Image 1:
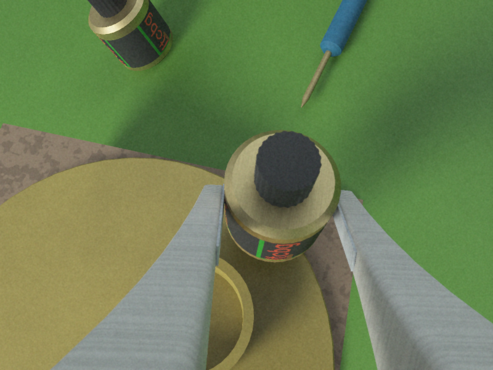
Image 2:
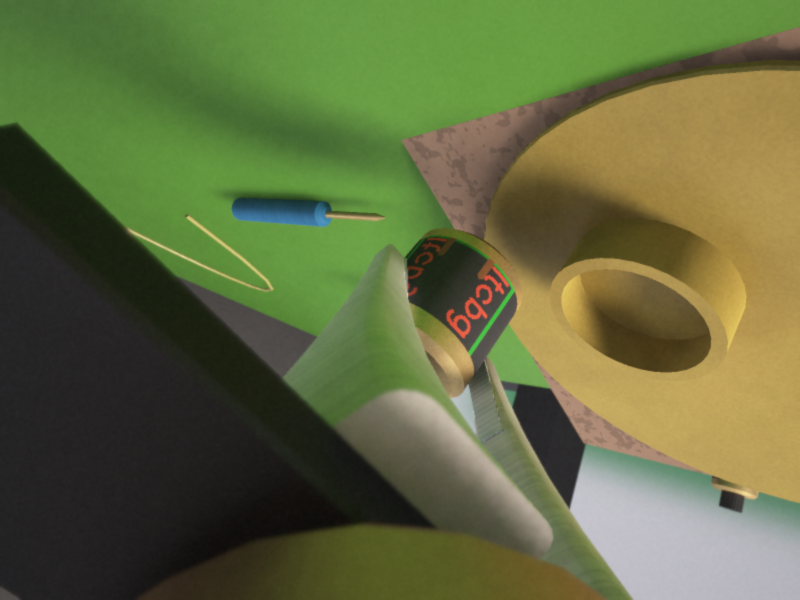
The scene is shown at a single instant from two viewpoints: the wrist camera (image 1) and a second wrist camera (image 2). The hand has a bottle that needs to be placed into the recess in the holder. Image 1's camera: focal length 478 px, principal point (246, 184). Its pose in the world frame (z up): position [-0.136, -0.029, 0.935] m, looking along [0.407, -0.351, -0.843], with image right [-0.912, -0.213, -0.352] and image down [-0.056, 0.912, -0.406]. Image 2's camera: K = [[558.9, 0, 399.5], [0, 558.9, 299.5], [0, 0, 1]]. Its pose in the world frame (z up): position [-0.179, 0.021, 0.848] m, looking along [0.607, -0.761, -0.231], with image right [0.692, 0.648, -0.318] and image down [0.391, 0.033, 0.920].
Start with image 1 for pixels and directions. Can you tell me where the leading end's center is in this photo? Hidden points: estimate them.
(273, 216)
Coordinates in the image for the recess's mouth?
(187, 315)
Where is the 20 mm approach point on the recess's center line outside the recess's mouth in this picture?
(181, 307)
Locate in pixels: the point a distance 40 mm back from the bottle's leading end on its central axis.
(287, 165)
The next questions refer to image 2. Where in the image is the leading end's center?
(472, 269)
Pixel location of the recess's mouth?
(630, 323)
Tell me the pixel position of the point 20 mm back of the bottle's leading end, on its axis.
(429, 326)
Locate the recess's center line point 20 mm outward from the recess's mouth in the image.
(594, 392)
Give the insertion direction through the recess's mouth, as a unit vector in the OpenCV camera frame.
[0.56, -0.70, 0.45]
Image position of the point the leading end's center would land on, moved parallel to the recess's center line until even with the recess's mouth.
(476, 263)
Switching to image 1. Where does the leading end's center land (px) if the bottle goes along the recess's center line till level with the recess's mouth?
(272, 217)
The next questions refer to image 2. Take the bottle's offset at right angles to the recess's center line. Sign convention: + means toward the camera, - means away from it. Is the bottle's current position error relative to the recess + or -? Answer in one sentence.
The error is -.
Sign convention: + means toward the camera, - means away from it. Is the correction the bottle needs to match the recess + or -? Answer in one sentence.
The correction is +.
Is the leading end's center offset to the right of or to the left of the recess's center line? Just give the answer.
Left
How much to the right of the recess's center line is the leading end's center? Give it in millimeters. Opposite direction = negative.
-37.6
